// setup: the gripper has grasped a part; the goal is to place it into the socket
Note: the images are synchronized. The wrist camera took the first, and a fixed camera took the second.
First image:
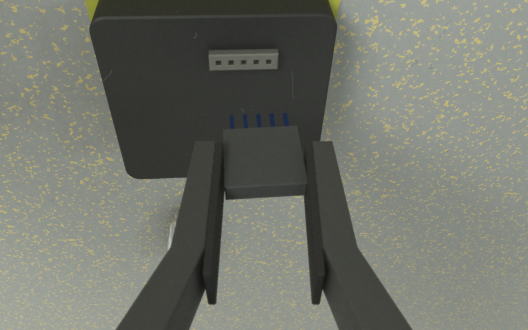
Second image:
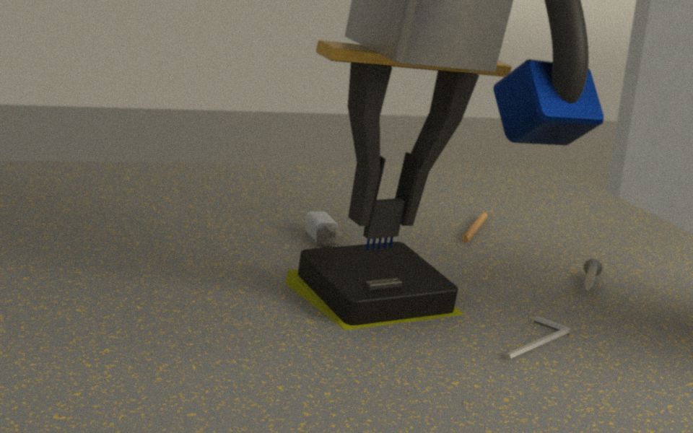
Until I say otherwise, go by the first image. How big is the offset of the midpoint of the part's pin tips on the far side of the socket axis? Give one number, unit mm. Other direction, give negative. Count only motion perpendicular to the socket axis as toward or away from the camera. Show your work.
The first image: tip at (258, 115), socket at (243, 62)
The second image: tip at (378, 248), socket at (384, 281)
Let g be the gap along the axis, d the offset away from the first image's camera, and s the offset to the right in the first image
s ≈ 2.5 mm
In the first image it looks 13.8 mm out along the axis: 0.56 g + 0.83 d - 0.01 s = 13.8
In the second image it looks 15.9 mm out along the axis: 0.91 g + 0.33 d - 0.27 s = 15.9
Solving: g = 16.1 mm, d = 5.8 mm
So: 5.8
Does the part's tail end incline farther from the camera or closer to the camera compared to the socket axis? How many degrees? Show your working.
If it were straight, the part would be seen about 40° from end-on
It's seen about 40° from end-on
Its tail end leans 40 - 40 = 0°
So: 0°
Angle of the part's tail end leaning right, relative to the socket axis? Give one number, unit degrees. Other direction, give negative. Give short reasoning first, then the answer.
Tip at (258, 115)
20 mm back along its center line: (264, 170)
If it were straight, that would be at (264, 170)
The difference has a component of 0.0 px left
At about 4.28 px/mm, that's 0.0 / 4.28 = 0.0 mm
Its tail end leans asin(0.0 / 20) = 0° that way
So: 0
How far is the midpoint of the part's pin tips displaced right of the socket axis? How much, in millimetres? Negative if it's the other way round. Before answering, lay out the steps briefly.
Tip at (258, 115), socket at (243, 62)
Gap along the axis ≈ 16.2 mm
Pushed straight in, it lands at (254, 78)
Its miss has a component of 9.0 px right
Scale that way ≈ 3.55 px/mm
Offset = 9.0 / 3.55 = 2.5 mm
So: 2.5
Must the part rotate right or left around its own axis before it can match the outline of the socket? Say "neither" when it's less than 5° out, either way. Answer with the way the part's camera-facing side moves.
neither
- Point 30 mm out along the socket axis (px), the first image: (249, 135)
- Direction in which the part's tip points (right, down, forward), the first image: [-0.08, -0.72, 0.69]
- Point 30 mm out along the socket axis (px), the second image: (393, 228)
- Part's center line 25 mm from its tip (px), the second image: (386, 203)
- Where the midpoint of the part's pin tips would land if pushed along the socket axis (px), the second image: (373, 277)
